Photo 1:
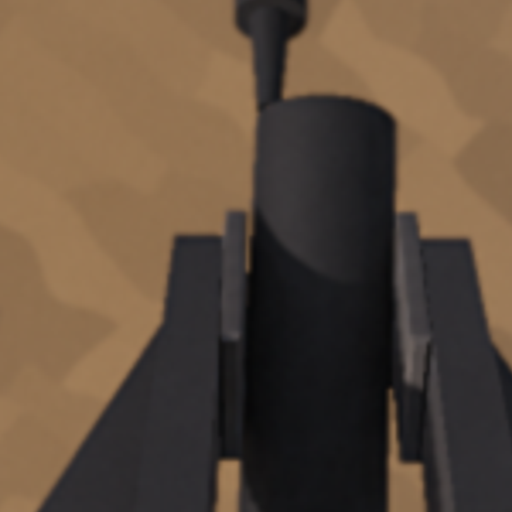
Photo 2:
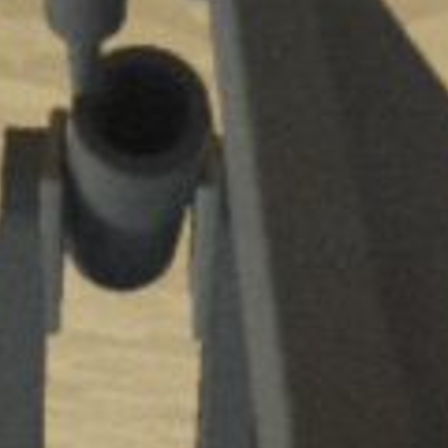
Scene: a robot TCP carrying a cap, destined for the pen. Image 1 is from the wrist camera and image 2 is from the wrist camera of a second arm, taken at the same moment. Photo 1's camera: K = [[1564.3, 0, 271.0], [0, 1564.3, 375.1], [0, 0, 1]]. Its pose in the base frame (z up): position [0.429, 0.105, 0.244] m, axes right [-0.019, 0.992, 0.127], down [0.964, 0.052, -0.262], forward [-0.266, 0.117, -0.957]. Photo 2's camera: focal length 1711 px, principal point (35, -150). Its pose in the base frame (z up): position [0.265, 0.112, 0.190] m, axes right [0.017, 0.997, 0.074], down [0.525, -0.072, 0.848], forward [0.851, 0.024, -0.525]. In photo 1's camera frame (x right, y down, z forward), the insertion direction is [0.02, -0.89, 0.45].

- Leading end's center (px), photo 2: (141, 108)
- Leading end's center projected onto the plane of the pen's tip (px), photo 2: (142, 96)
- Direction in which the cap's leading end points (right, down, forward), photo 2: [0.00, -0.48, -0.88]
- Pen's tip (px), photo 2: (83, 83)
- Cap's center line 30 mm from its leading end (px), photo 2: (121, 228)
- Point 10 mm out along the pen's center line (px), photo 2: (82, 159)
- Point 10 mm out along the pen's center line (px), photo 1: (266, 225)
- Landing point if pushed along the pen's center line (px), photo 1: (327, 102)
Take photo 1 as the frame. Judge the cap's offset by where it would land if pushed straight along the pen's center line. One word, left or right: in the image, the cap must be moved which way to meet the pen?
left
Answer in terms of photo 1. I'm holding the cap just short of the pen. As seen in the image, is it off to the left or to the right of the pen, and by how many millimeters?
To the right, 4.3 mm
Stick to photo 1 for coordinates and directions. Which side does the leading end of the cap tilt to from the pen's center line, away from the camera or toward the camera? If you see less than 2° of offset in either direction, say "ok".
Toward
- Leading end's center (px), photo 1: (327, 120)
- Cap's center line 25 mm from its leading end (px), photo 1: (314, 460)
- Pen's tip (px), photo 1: (268, 109)
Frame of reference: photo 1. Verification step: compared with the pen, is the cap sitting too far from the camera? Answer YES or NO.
NO
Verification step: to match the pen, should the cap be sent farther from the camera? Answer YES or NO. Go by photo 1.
YES
